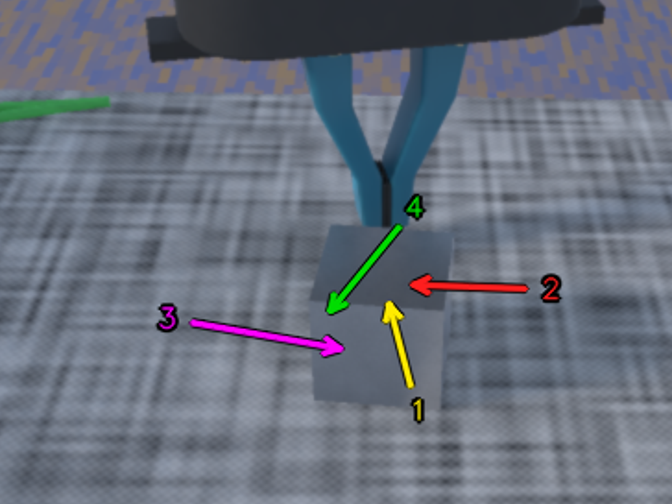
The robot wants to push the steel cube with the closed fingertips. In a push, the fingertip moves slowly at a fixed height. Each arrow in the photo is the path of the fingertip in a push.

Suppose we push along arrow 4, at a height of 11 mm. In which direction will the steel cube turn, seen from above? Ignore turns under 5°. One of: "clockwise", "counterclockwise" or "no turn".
counterclockwise
